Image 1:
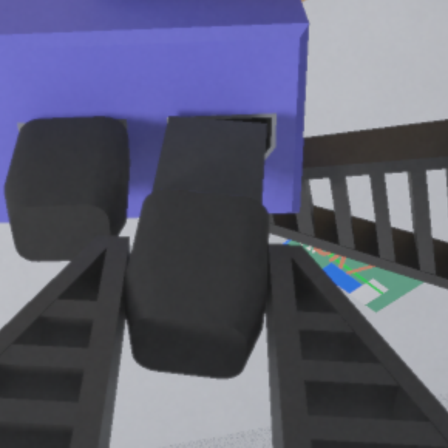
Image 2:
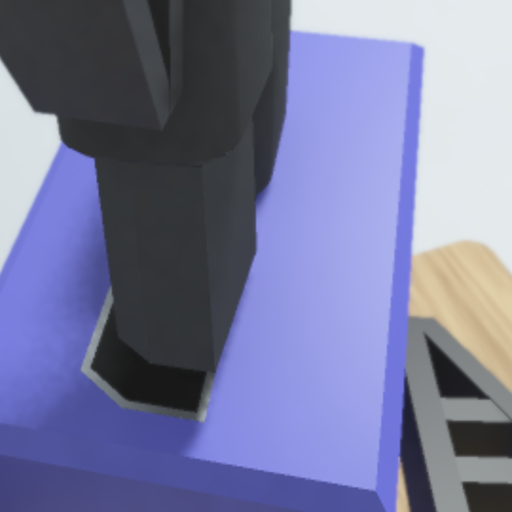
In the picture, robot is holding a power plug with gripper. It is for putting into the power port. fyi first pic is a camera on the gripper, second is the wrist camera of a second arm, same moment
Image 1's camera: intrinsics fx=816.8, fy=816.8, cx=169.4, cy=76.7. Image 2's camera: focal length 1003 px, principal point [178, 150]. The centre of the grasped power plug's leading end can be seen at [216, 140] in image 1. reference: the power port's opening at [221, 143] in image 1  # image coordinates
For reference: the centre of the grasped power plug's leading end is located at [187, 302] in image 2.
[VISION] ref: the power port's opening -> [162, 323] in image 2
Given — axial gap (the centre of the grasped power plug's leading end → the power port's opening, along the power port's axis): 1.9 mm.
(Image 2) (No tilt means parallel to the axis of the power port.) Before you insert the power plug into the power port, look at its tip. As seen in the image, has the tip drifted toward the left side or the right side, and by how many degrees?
The right side, 2 degrees
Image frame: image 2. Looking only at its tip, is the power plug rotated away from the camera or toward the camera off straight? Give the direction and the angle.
Toward the camera, 9°
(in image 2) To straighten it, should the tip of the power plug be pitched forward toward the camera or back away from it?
The tip should be pitched back away from the camera.
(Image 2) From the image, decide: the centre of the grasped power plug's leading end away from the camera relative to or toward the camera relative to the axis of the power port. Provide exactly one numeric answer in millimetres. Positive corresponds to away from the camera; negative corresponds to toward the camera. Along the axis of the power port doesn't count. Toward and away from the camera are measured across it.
+0.3
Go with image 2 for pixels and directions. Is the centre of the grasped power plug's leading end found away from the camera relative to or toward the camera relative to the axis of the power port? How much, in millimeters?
away, 0.3 mm
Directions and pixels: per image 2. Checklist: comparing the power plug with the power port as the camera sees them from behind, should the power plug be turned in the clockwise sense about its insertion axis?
No
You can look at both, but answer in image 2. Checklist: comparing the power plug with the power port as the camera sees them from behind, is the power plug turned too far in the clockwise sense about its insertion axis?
Yes
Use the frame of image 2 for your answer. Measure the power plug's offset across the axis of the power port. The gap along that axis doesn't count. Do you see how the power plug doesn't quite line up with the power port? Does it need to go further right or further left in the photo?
It needs to go further left.
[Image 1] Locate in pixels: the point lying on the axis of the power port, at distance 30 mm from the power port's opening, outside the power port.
[238, 289]
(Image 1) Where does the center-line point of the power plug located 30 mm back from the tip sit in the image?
[194, 302]
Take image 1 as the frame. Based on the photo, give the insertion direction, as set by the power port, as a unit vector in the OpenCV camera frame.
[-0.01, -0.49, 0.87]
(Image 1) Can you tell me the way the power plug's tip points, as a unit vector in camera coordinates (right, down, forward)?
[0.13, -0.56, 0.82]
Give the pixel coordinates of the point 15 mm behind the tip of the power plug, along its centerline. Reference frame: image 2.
[173, 132]
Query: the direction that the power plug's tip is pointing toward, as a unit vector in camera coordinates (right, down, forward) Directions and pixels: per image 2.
[0.07, 0.85, 0.53]
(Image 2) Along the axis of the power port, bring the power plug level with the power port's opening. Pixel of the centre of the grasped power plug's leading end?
[188, 318]
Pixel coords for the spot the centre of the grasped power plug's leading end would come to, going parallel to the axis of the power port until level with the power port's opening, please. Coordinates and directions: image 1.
[215, 132]
